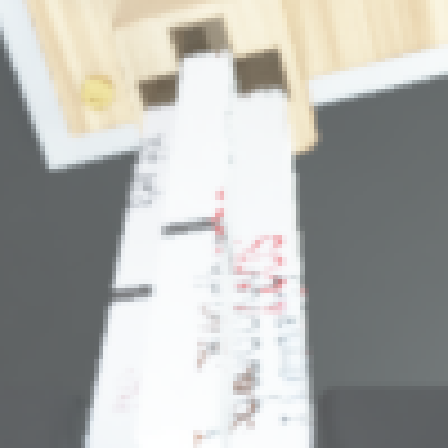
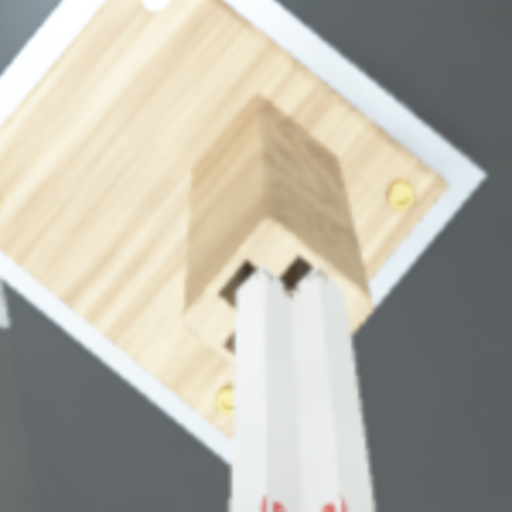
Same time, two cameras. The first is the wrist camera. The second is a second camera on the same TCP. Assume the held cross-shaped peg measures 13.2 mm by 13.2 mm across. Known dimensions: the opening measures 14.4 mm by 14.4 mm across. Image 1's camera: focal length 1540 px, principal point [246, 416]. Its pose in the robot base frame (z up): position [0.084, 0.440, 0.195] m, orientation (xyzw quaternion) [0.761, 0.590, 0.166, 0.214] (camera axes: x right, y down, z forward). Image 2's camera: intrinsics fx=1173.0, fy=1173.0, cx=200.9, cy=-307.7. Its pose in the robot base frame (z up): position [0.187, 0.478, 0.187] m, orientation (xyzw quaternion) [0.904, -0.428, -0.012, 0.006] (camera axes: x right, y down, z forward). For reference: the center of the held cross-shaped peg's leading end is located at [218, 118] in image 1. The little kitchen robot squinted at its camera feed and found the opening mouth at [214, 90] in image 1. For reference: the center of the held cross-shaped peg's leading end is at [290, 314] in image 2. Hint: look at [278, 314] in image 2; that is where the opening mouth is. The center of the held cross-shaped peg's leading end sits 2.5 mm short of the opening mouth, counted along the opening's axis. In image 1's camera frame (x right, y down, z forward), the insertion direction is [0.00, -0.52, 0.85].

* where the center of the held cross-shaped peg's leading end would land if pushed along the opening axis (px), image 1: [218, 109]
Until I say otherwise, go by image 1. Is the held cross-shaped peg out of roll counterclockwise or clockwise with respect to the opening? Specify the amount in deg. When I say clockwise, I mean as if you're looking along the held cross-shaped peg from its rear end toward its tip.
5° clockwise
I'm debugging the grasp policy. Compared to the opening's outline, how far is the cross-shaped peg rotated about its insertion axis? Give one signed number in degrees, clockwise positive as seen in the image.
5°
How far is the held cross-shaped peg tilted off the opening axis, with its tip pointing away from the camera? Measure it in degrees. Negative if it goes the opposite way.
2
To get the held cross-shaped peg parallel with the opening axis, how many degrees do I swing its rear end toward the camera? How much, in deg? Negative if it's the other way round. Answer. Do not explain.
-2
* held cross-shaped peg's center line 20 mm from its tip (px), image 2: [296, 428]
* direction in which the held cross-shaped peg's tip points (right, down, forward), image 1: [0.00, -0.49, 0.87]
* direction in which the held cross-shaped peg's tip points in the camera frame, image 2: [0.05, -0.04, 1.00]
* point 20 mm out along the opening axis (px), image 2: [287, 422]
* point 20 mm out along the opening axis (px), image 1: [210, 167]
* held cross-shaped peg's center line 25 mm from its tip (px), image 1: [213, 213]
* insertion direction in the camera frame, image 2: [0.02, -0.02, 1.00]
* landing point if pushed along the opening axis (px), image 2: [289, 302]
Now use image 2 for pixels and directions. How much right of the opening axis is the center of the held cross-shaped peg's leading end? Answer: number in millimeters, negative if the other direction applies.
1.5
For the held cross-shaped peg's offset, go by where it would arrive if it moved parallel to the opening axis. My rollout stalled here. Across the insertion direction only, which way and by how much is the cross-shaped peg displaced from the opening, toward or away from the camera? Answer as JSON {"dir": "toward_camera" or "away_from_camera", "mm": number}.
{"dir": "toward_camera", "mm": 1.3}
